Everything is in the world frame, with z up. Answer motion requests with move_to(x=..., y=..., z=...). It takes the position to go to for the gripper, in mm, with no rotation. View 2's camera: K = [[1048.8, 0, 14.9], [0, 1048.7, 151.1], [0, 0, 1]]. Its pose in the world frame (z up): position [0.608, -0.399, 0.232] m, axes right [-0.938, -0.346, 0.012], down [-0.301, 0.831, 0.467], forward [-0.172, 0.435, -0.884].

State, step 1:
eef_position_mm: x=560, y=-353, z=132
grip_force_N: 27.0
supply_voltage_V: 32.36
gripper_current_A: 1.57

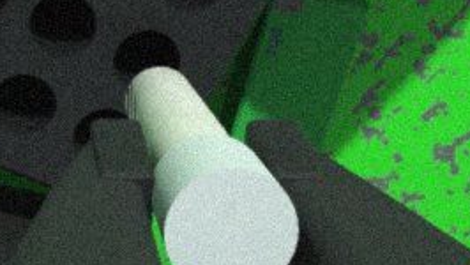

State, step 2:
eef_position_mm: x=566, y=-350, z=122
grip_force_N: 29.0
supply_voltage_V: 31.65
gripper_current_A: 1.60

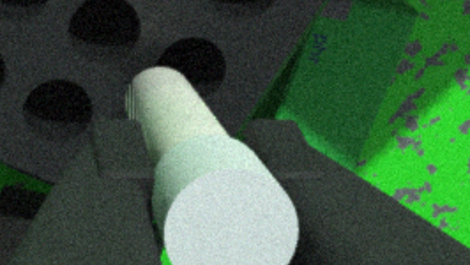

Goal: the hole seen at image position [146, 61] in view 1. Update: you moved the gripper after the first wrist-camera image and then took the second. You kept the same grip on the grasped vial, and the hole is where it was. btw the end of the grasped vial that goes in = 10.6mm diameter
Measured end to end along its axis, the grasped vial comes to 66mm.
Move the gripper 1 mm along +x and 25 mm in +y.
move_to(x=567, y=-325, z=122)
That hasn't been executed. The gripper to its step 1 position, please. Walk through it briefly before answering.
Now at x=566, y=-350, z=122
Move by x=-6, y=-3, z=10
x: 566 - 6 = 560
y: -350 - 3 = -353
z: 122 + 10 = 132
Answer: move_to(x=560, y=-353, z=132)
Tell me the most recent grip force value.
29.0 N
